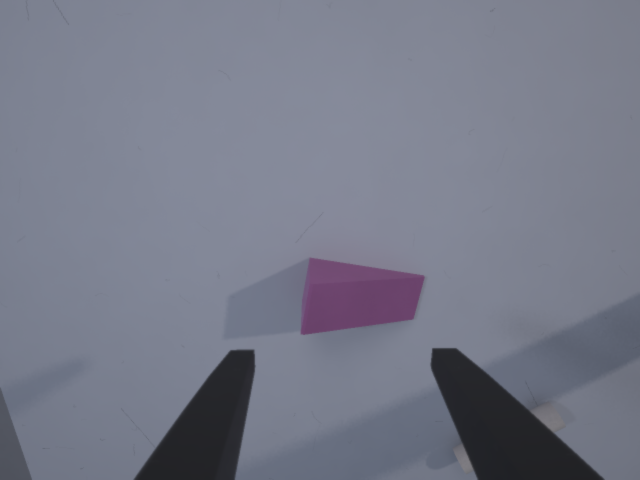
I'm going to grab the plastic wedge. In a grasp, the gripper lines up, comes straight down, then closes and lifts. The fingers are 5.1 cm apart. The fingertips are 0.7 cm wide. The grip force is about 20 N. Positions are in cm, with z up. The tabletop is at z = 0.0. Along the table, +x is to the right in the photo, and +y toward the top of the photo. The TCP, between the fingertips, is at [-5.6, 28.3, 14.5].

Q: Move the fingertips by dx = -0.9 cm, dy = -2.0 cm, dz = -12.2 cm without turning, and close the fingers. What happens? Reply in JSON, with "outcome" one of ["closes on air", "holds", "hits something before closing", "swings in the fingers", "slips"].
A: {"outcome": "hits something before closing"}

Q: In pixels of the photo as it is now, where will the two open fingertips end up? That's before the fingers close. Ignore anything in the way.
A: [267, 271] and [352, 271]

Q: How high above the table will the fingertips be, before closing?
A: 2.4 cm
